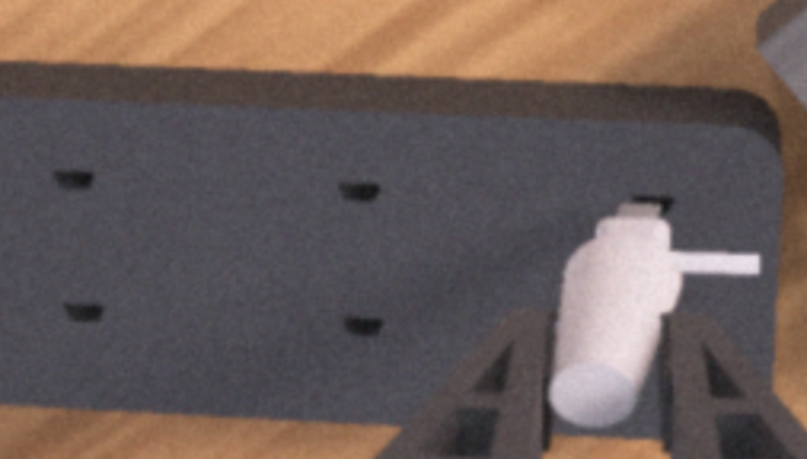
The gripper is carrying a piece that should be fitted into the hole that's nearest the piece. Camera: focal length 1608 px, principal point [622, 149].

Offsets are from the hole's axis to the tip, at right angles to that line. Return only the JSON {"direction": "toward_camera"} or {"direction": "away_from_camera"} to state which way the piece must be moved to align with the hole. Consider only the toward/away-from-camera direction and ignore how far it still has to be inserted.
{"direction": "away_from_camera"}

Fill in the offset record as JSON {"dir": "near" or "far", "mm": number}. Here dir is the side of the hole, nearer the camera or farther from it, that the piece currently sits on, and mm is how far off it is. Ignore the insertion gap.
{"dir": "near", "mm": 1}

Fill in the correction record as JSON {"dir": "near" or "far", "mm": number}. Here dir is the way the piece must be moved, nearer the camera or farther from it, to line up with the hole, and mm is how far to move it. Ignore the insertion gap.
{"dir": "far", "mm": 1}

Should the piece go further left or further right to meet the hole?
right

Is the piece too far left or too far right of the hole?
left

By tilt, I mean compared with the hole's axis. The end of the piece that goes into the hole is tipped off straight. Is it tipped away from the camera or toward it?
away
